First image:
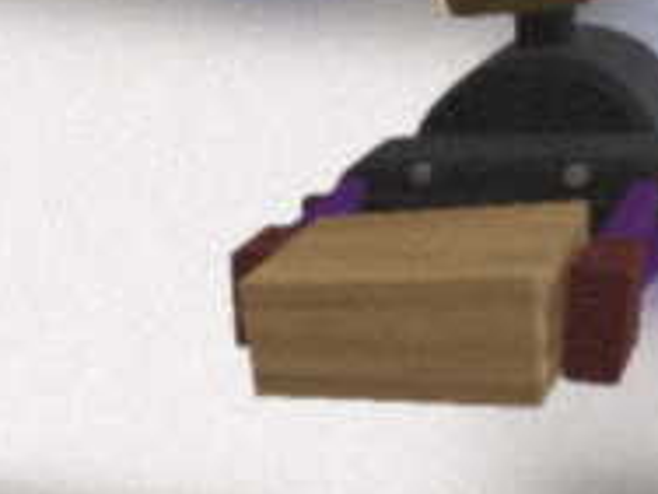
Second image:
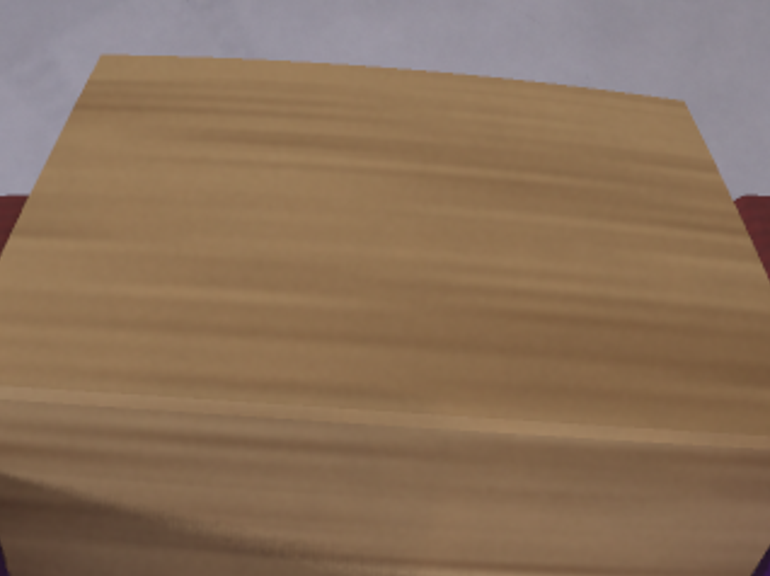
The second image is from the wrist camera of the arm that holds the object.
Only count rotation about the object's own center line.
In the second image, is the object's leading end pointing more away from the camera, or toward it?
away
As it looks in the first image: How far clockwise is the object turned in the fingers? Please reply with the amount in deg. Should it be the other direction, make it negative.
-5
